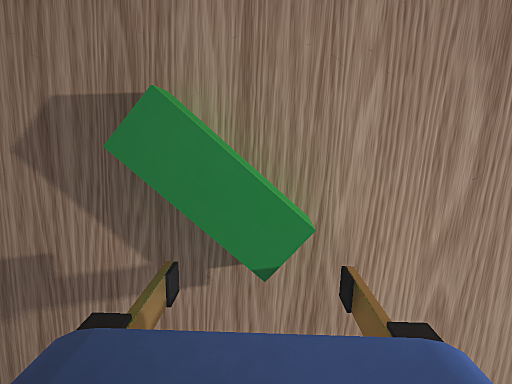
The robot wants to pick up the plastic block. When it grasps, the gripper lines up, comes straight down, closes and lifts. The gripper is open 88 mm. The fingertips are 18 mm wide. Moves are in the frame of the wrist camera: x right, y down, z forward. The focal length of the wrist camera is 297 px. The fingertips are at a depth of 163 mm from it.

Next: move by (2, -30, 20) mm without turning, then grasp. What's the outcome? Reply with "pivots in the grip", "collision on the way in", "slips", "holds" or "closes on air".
collision on the way in

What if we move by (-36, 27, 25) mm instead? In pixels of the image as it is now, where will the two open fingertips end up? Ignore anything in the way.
(131, 308) and (270, 312)

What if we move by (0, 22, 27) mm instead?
(190, 298) and (327, 303)
